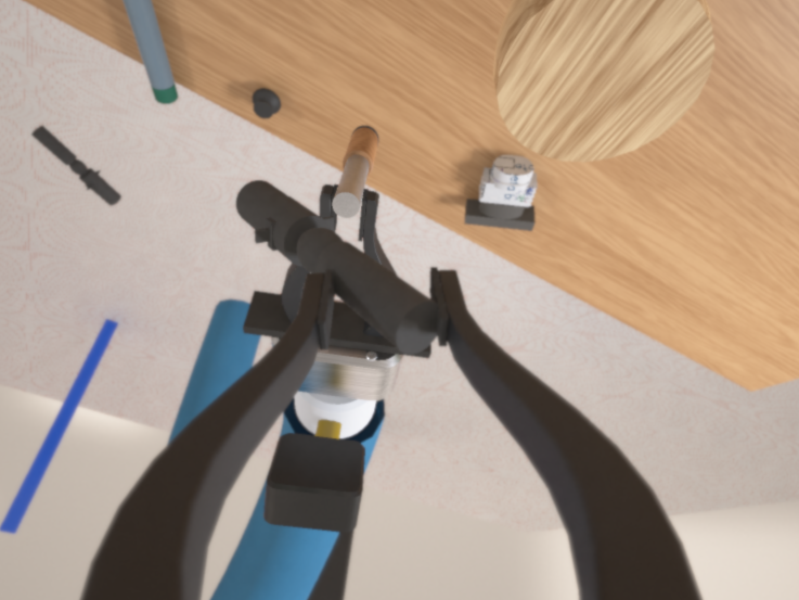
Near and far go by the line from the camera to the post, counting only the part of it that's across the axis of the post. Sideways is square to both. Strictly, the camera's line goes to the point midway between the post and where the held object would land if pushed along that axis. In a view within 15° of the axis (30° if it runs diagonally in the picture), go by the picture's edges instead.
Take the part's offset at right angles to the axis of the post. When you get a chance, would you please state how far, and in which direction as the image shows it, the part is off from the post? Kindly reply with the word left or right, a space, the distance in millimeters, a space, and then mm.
left 26 mm
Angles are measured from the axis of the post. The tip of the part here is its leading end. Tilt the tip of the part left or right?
Right
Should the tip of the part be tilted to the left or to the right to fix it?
The tip should be tilted to the right.
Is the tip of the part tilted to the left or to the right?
The tip is tilted to the left.
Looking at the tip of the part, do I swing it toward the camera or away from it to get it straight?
Toward
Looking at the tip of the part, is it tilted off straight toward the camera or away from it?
Away
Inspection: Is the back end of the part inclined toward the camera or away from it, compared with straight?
The back end is inclined 21° toward the camera.
